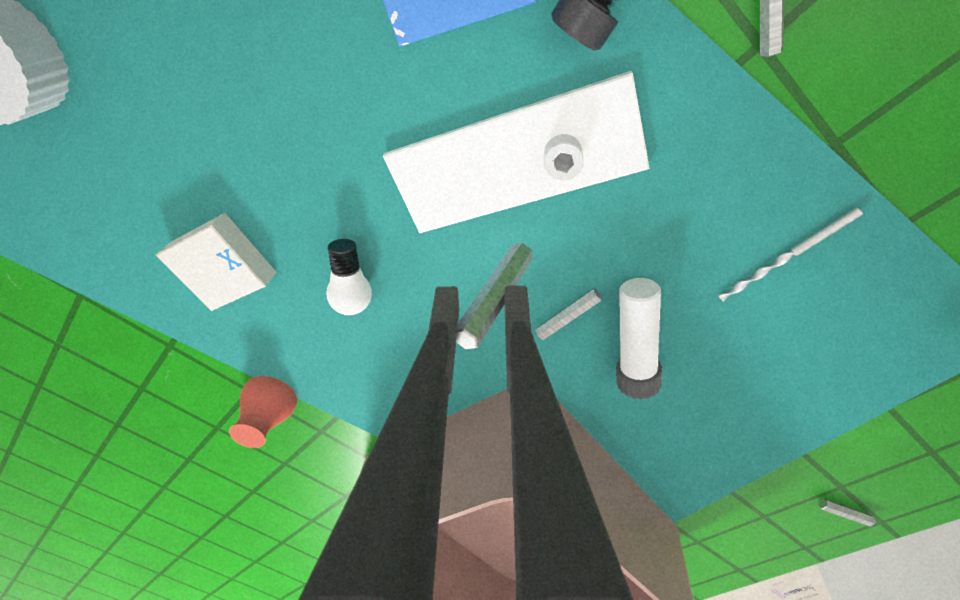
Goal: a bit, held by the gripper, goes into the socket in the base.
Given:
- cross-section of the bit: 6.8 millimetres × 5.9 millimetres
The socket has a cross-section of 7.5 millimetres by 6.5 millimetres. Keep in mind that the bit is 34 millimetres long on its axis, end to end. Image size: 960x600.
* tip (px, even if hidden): [522, 251]
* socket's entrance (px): [563, 162]
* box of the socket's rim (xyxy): [553, 152, 573, 172]
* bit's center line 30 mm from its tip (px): [473, 326]
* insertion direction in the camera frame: [0.09, -0.59, 0.80]
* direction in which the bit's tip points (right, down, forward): [0.43, -0.64, 0.64]
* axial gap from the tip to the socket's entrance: 54.4 mm
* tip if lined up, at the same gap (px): [570, 240]
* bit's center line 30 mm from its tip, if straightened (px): [518, 321]
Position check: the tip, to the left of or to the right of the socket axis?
left
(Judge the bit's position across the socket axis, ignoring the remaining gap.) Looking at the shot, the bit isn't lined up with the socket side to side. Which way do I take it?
Right
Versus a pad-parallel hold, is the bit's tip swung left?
no
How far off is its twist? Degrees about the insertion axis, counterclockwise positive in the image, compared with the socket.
-18
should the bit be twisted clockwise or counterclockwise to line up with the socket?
counterclockwise
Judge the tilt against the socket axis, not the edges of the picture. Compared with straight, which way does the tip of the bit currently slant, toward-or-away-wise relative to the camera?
Toward the camera
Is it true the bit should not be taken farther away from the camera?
Yes
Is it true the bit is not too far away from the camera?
No
